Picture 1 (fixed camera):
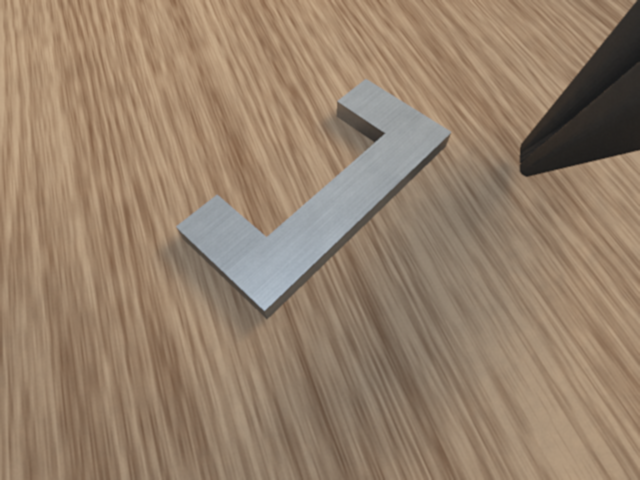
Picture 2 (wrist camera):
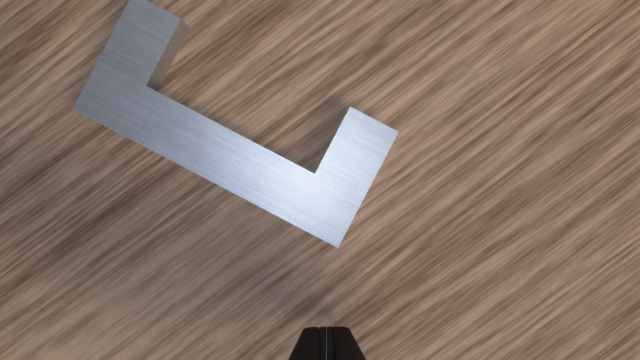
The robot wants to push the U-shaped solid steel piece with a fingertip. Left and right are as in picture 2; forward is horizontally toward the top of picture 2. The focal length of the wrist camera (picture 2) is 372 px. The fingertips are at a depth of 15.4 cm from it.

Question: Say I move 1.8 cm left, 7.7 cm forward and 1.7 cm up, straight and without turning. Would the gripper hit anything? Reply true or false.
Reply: false

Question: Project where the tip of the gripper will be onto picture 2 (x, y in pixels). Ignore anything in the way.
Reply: (277, 139)
